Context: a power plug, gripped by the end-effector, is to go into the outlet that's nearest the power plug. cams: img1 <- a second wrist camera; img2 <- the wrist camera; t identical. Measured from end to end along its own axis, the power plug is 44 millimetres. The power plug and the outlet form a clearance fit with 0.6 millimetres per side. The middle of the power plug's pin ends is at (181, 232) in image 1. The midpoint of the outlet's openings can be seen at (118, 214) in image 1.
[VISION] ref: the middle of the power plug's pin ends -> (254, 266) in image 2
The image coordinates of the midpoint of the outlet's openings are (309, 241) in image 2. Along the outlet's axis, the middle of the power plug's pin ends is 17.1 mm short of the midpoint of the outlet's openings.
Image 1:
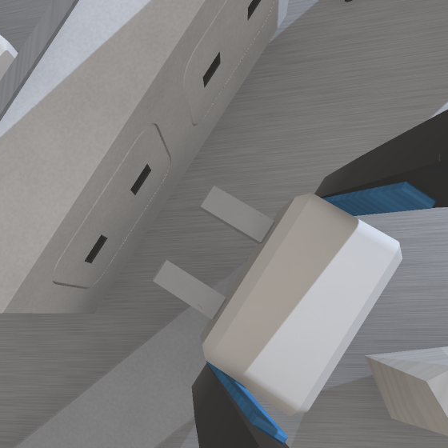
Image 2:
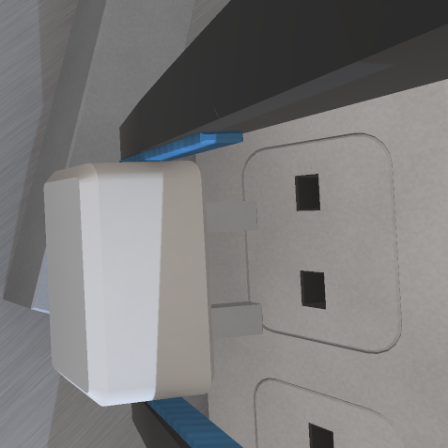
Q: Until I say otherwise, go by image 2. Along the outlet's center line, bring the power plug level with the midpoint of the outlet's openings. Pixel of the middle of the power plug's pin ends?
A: (313, 261)

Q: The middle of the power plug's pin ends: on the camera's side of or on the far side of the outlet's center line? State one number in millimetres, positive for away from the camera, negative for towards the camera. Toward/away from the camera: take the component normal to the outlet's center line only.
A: -0.1

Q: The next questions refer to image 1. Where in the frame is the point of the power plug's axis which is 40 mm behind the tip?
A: (326, 322)

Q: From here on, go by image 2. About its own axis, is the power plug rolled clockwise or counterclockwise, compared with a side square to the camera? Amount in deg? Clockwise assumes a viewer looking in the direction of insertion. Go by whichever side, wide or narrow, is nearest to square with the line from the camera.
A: Clockwise, 8 degrees

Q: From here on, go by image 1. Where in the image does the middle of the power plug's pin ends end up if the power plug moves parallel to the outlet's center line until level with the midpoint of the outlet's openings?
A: (127, 199)

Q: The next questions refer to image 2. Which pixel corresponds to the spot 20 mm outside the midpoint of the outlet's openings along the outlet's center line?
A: (240, 245)

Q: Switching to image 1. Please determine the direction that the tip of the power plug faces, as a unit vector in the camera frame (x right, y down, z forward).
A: [-0.83, -0.53, 0.19]

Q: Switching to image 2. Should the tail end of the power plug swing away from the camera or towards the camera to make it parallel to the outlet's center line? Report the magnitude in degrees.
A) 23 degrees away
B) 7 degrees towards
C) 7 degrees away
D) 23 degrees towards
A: B

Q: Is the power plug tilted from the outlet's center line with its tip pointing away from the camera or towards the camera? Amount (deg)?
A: Towards, 7 degrees

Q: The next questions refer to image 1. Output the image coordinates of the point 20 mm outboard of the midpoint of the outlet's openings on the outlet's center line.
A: (182, 254)

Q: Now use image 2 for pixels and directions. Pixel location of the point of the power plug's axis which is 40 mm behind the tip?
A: (81, 278)
